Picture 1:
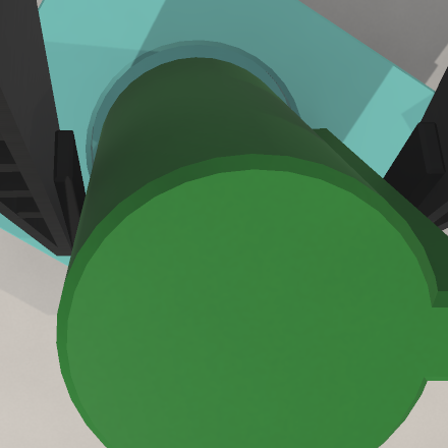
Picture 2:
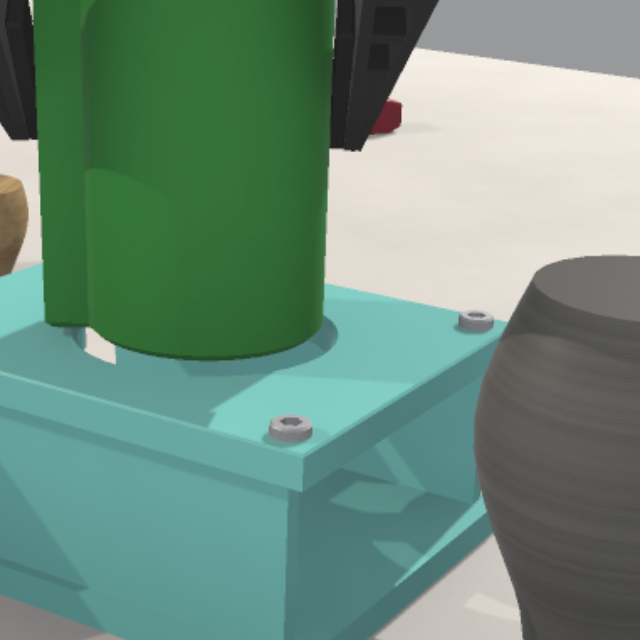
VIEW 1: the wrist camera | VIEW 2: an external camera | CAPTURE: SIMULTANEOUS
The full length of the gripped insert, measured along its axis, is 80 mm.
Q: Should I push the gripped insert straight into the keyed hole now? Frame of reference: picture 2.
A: Not yet. Twist the gripped insert 33° clockwise, as seen from its rear end. Then slide it straight in.
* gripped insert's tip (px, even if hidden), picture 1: [195, 154]
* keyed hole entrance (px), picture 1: [194, 151]
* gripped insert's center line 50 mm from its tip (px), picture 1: [219, 242]
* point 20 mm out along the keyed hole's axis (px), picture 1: [202, 178]
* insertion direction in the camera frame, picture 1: [0.01, -0.32, 0.95]
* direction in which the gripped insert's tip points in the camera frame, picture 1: [0.01, -0.32, 0.95]
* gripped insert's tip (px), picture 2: [205, 323]
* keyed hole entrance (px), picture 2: [205, 329]
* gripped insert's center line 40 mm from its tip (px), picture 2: [206, 79]
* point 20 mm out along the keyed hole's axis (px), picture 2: [206, 212]
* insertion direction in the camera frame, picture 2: [-0.04, 0.91, 0.40]
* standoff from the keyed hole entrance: 1 mm
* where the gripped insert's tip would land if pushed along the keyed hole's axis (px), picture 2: [205, 329]
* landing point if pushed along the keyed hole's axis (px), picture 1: [194, 153]
